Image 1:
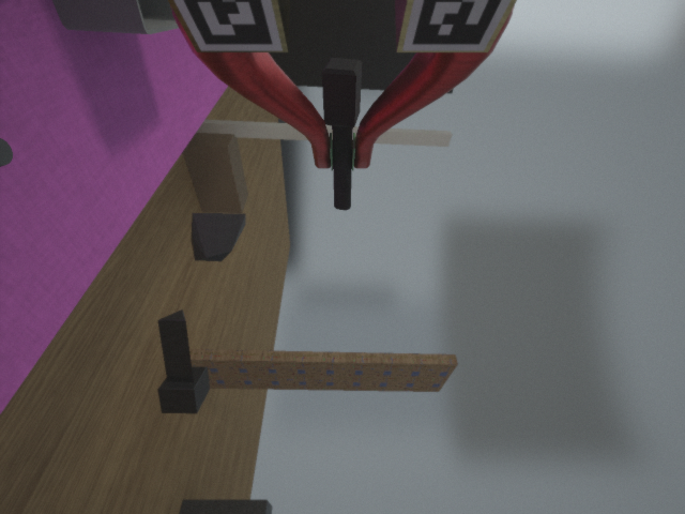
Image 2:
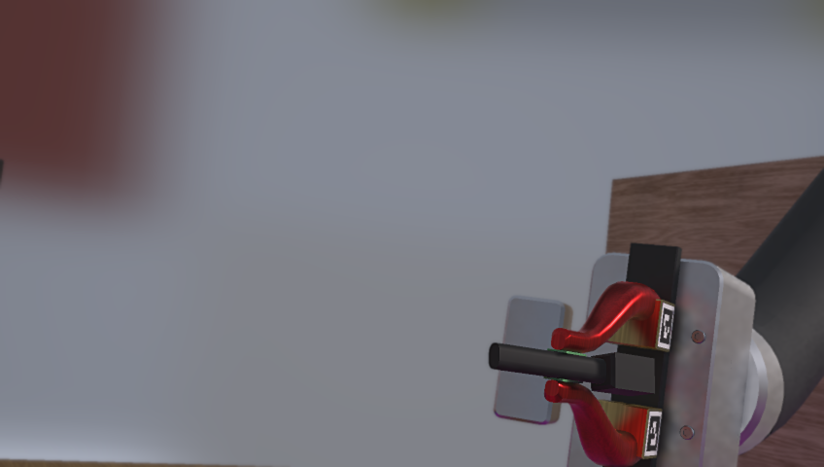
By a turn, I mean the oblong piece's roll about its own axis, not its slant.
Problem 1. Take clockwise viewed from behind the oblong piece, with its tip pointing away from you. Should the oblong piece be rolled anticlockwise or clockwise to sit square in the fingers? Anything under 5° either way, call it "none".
Anticlockwise
